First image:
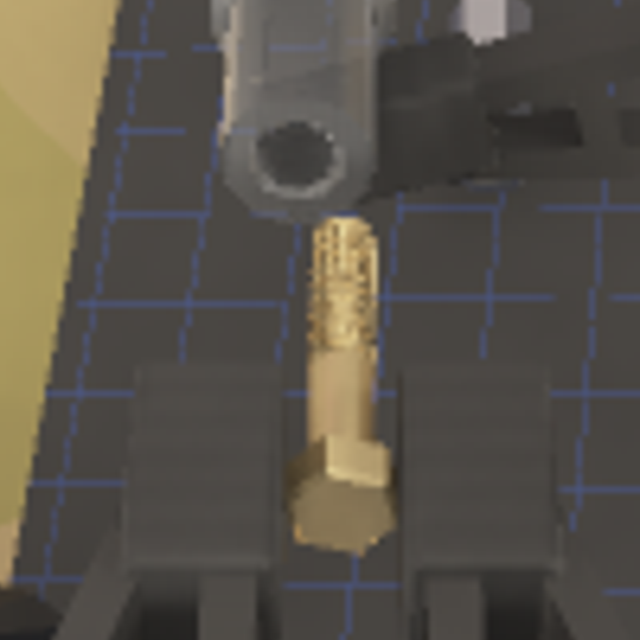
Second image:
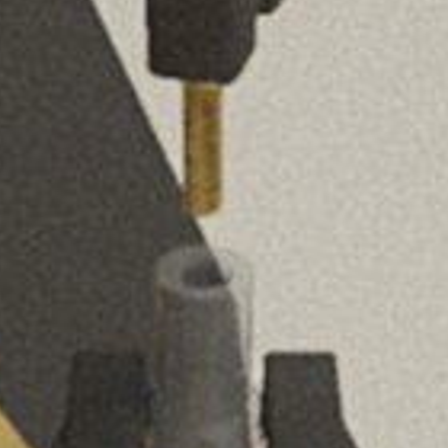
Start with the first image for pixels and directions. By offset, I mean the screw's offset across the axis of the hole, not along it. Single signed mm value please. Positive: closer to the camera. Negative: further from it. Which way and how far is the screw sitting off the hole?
0.7
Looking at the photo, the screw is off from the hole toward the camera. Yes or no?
Yes
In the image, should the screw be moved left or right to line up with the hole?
Left
